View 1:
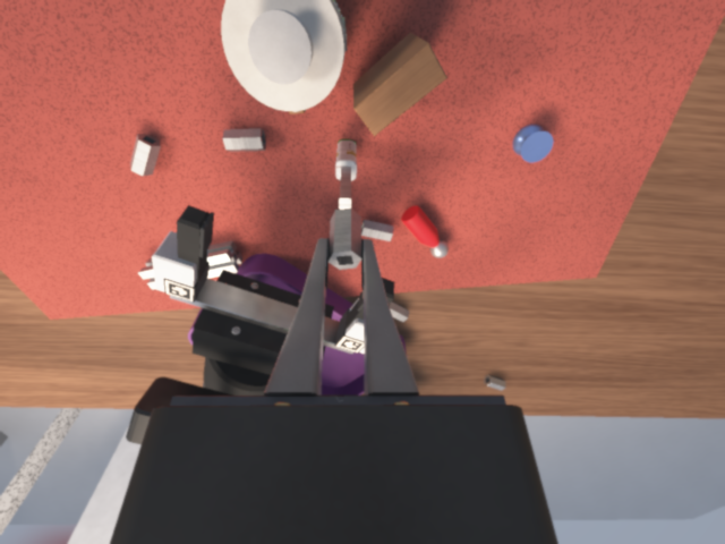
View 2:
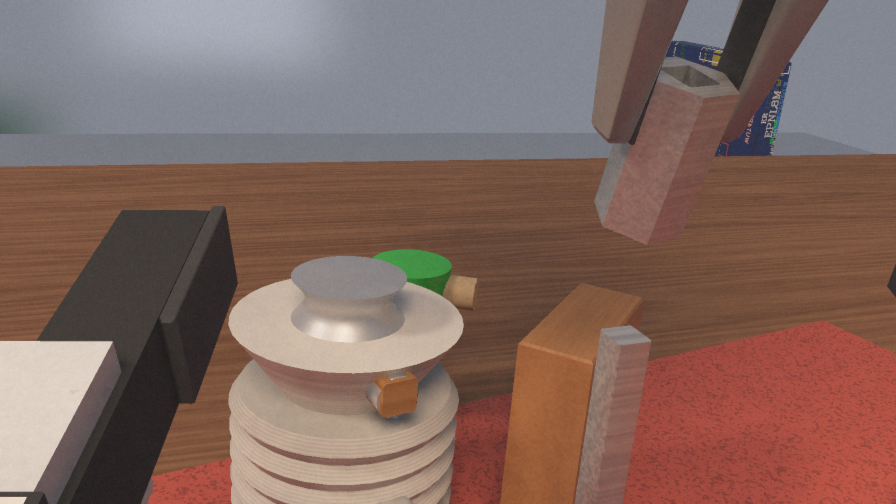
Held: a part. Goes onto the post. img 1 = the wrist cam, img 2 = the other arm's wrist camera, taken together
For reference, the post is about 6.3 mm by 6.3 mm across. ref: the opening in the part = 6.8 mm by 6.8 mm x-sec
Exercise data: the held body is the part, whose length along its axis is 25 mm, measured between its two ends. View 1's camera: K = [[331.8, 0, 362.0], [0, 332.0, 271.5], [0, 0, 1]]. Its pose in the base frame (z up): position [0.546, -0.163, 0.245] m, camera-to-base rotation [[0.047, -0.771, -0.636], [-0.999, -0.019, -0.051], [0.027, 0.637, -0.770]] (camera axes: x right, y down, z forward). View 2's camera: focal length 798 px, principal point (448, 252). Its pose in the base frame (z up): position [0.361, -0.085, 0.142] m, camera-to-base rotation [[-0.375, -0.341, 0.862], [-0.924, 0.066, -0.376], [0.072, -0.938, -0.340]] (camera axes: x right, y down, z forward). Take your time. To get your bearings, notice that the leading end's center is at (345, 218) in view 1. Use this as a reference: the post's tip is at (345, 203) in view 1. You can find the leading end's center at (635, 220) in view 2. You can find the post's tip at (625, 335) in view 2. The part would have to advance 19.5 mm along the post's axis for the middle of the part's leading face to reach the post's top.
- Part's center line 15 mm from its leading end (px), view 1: (345, 242)
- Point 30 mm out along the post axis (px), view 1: (344, 234)
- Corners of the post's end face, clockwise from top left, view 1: (339, 198), (351, 198), (351, 209), (339, 209)
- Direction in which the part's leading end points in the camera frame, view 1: [-0.02, -0.83, 0.56]
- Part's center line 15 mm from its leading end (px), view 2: (666, 139)
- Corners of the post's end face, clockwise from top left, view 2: (599, 328), (630, 325), (652, 341), (620, 345)
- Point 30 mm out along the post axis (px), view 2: (654, 161)
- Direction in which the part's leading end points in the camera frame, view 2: [-0.18, 0.81, 0.57]
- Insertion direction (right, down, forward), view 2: [-0.07, 0.94, 0.34]
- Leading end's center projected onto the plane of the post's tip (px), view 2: (618, 327)
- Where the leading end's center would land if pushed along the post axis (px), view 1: (346, 199)
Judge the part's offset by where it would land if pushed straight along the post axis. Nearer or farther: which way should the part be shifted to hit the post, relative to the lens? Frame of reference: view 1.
Farther
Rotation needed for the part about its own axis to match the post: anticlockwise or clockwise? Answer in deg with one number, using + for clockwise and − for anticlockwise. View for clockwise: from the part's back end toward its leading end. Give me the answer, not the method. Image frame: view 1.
11
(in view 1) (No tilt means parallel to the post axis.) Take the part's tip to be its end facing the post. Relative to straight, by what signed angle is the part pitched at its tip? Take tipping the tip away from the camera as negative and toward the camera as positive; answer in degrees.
+16°
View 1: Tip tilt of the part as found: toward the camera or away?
As found, the tip is tilted 16° toward the camera.
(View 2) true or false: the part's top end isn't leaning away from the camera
true
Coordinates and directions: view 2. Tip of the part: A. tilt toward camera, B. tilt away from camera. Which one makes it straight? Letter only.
A
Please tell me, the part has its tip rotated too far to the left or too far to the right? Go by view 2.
Too far to the left.
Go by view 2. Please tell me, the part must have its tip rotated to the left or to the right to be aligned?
To the right.
